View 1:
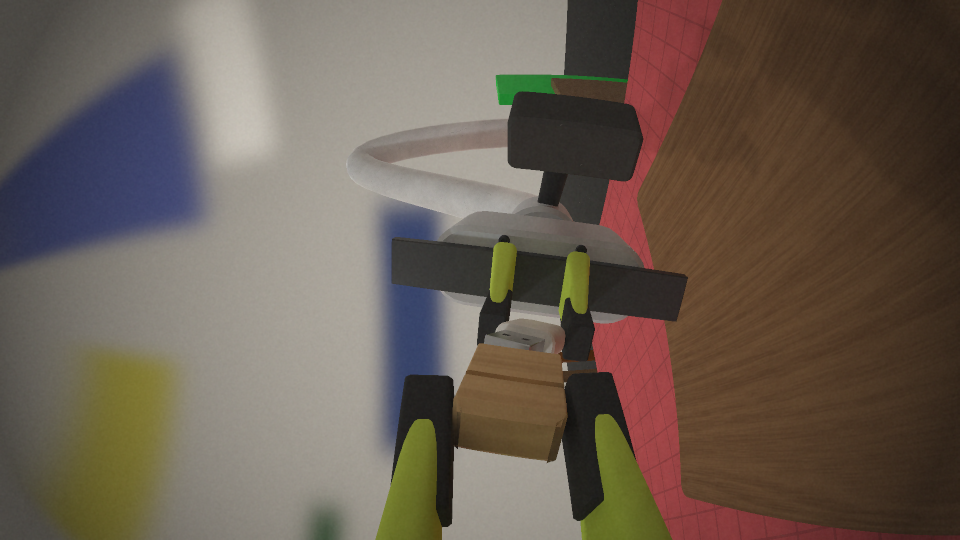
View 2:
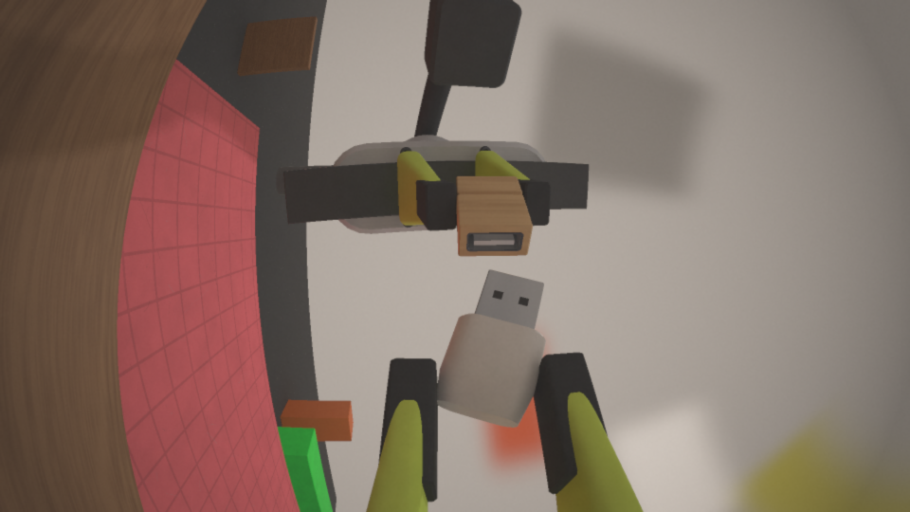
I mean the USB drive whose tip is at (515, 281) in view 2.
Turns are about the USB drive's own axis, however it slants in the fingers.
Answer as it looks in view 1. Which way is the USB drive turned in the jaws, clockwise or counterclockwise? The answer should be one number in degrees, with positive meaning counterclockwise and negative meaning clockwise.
-2
